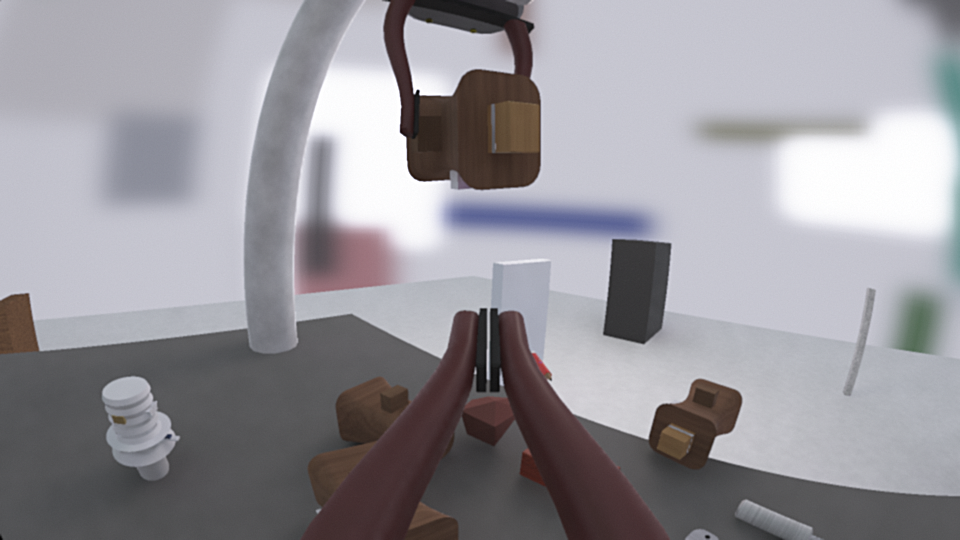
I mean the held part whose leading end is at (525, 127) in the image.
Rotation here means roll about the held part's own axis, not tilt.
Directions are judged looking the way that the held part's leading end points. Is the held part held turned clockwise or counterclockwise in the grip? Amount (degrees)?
Clockwise, 9 degrees

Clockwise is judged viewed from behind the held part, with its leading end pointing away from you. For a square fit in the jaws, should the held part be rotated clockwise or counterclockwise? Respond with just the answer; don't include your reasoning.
Counterclockwise

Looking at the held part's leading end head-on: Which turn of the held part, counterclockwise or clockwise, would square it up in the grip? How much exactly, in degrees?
Clockwise, 9 degrees
